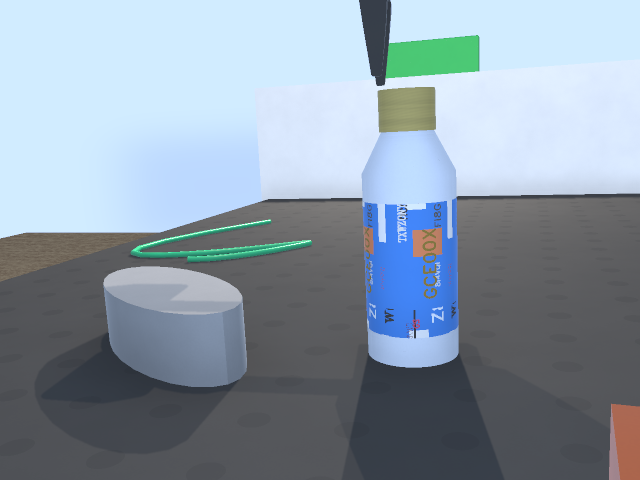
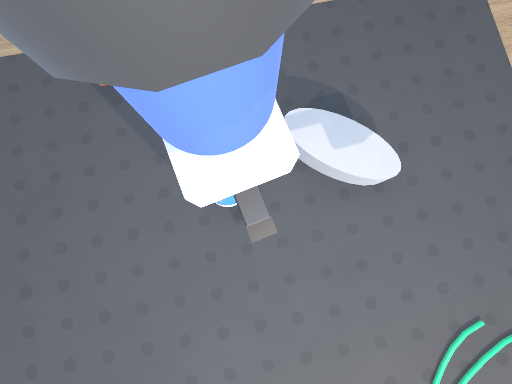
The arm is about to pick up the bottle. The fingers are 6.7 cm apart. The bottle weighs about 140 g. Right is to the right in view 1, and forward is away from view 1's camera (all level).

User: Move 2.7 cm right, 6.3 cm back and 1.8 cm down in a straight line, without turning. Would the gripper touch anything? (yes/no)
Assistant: yes
